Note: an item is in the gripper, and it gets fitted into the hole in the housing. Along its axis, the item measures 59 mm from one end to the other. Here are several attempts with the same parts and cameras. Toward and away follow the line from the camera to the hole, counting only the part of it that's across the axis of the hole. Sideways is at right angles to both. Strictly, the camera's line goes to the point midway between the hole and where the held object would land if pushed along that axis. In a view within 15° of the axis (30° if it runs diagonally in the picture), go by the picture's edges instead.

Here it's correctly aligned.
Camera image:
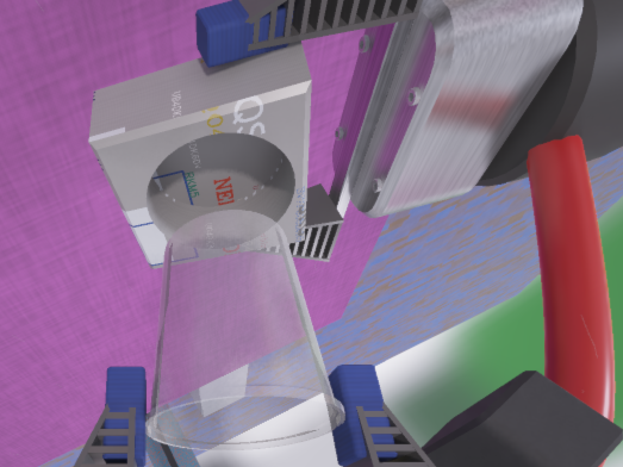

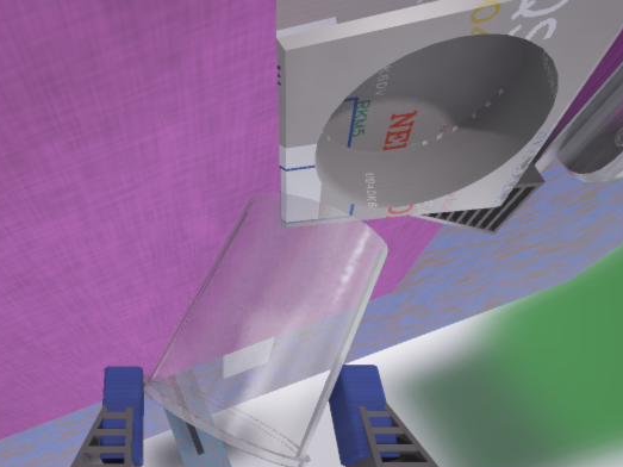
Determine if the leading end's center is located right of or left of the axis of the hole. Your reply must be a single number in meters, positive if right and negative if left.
-0.0275

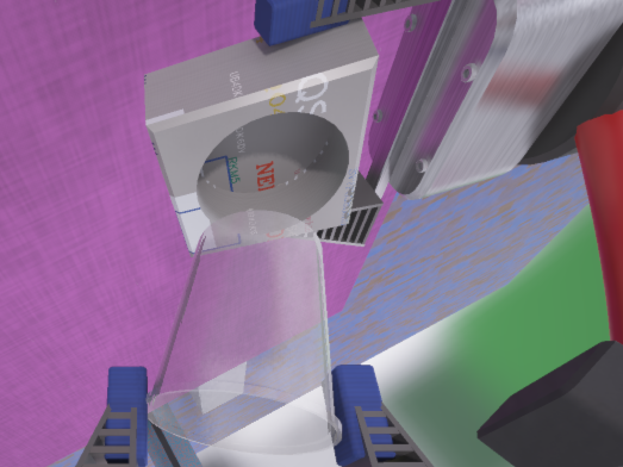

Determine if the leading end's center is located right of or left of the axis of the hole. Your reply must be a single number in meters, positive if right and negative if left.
-0.0087

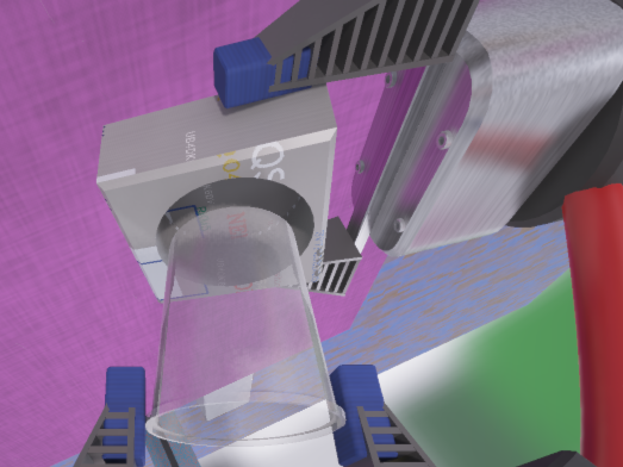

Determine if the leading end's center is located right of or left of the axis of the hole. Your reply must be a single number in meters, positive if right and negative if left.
-0.0009

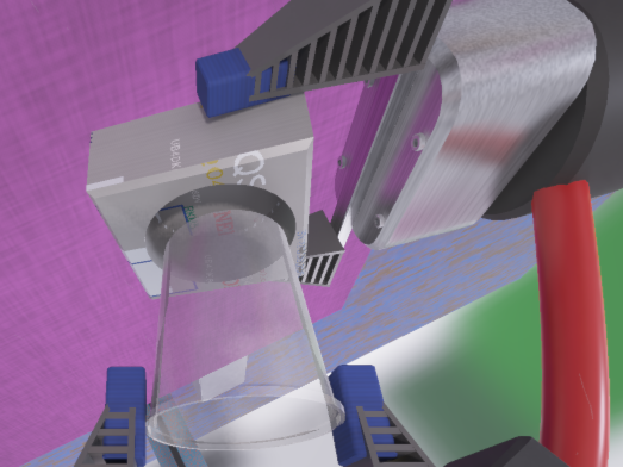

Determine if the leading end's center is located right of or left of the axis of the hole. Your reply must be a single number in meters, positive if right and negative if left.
0.0015

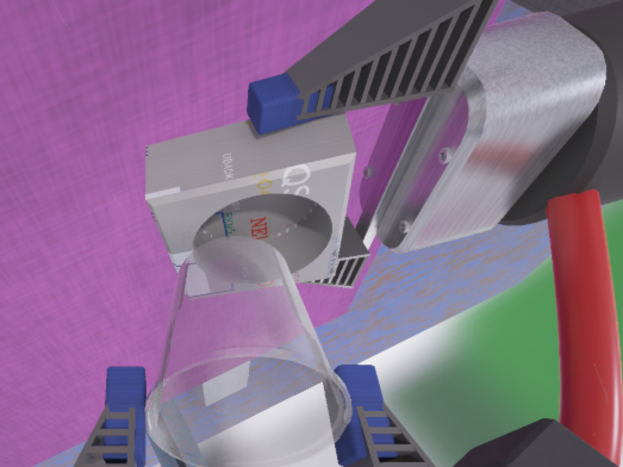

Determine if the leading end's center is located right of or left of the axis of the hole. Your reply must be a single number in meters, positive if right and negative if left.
-0.0117

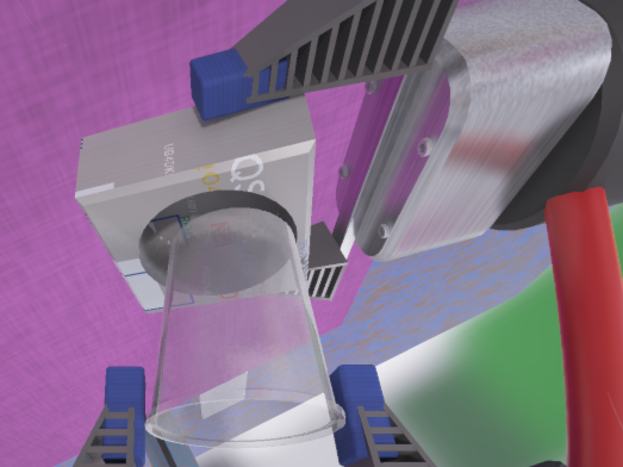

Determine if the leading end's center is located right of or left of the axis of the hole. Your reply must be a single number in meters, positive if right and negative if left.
0.0048

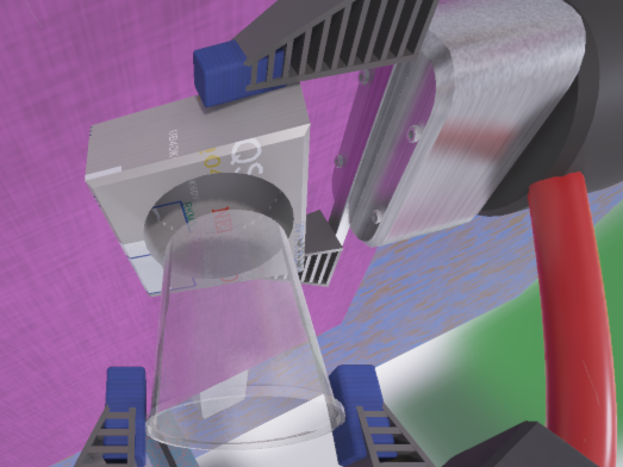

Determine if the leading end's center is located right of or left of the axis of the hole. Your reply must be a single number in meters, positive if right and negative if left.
0.0021
